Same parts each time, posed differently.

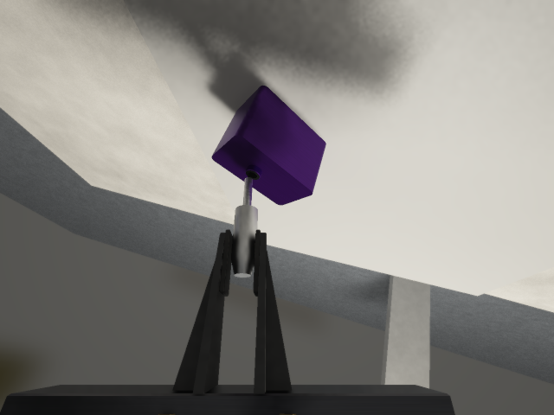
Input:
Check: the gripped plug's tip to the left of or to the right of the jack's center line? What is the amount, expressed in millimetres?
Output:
Left, 1.0 mm

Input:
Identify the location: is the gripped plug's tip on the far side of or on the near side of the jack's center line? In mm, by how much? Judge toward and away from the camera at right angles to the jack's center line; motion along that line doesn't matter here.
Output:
Far side, 3.5 mm

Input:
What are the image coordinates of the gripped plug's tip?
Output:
(248, 178)

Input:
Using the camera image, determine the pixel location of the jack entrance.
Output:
(252, 175)

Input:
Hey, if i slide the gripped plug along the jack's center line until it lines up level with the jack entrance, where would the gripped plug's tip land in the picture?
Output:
(249, 177)

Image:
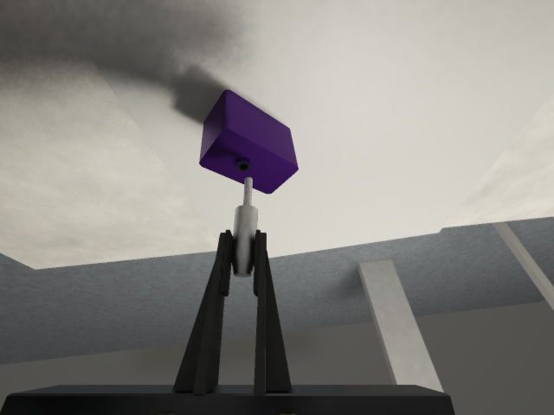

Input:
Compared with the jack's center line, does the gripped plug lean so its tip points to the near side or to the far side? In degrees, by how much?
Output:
Near side, 7°

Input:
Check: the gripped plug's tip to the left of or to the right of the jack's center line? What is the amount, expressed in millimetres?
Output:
Right, 2.5 mm

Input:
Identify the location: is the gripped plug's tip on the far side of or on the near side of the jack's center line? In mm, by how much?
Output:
Near side, 1.7 mm

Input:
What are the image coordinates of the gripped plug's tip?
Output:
(248, 178)

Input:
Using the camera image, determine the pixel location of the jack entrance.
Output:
(243, 166)

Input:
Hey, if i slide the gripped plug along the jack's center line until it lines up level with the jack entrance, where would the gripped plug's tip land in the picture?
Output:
(248, 164)

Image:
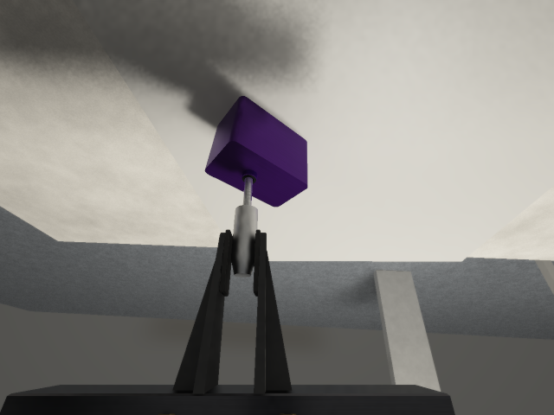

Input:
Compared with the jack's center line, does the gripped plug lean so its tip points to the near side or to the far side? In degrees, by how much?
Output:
Near side, 5°

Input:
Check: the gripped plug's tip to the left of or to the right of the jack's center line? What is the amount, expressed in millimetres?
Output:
Left, 0.2 mm

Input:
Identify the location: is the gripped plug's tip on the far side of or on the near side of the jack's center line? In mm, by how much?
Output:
Near side, 1.0 mm

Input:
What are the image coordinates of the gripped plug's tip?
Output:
(248, 178)

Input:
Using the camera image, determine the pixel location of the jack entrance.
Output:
(249, 179)

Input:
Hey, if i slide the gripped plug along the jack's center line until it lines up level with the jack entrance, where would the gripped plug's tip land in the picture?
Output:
(248, 178)

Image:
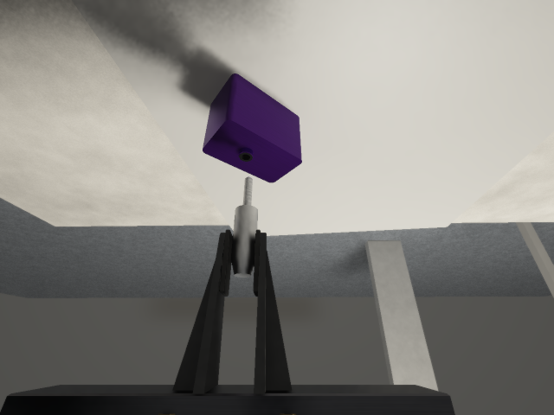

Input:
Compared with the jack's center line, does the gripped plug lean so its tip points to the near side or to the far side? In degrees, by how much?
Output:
0°

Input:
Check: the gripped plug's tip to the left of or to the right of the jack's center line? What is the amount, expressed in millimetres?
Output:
Right, 2.3 mm

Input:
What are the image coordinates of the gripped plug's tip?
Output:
(248, 178)

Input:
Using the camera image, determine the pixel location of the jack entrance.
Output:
(245, 157)

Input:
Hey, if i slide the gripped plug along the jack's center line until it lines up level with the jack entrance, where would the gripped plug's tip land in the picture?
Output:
(250, 157)

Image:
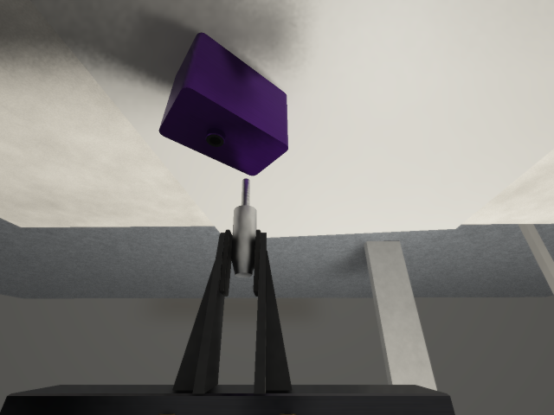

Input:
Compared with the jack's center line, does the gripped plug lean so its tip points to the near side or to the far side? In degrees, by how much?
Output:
Far side, 2°

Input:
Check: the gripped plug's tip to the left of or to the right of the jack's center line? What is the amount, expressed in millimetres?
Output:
Right, 15.5 mm

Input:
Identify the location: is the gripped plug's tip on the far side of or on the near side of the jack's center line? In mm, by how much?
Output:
Far side, 24.5 mm

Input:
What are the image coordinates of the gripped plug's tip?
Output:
(246, 179)

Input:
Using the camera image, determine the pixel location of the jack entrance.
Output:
(215, 140)

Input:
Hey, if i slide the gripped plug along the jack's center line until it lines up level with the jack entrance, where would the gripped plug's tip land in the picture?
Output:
(246, 179)

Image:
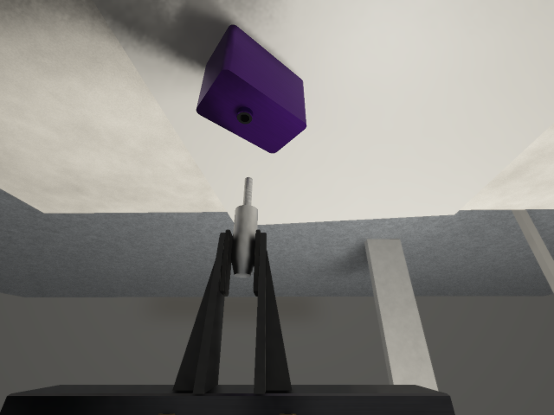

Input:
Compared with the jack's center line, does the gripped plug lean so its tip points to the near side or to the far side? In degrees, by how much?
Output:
0°

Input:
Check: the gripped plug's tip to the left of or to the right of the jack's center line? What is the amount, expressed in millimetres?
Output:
Right, 4.2 mm

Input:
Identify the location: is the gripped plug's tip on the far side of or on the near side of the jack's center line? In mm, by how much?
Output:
Far side, 19.0 mm

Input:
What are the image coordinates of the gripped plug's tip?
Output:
(248, 178)

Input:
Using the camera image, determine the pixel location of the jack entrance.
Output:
(244, 118)

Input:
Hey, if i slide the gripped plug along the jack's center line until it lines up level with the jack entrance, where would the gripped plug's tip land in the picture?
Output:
(250, 146)

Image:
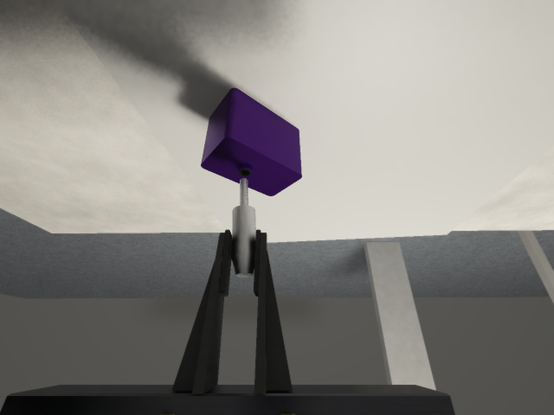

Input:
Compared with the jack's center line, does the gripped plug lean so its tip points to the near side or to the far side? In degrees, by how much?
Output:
Far side, 2°

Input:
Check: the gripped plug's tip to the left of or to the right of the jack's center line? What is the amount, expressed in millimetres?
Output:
Left, 0.3 mm

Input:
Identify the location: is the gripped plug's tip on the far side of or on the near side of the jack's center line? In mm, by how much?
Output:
Near side, 1.4 mm

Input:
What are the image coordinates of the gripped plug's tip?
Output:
(243, 179)

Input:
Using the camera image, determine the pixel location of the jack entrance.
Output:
(245, 172)

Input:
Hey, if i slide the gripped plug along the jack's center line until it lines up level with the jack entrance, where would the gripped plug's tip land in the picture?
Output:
(244, 171)

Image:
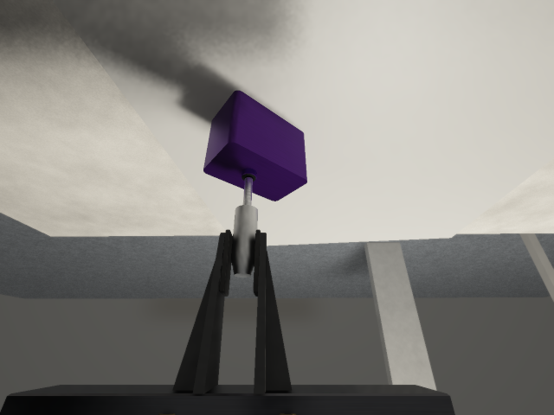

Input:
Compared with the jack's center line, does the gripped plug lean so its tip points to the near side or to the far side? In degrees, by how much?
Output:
0°

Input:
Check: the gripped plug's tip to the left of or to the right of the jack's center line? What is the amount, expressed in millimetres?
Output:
0.0 mm

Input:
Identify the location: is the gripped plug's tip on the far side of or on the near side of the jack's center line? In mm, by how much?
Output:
0.0 mm

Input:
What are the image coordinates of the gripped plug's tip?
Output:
(248, 178)

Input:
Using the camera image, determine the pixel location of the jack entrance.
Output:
(248, 178)

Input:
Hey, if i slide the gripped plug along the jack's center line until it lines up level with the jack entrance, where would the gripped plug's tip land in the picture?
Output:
(248, 178)
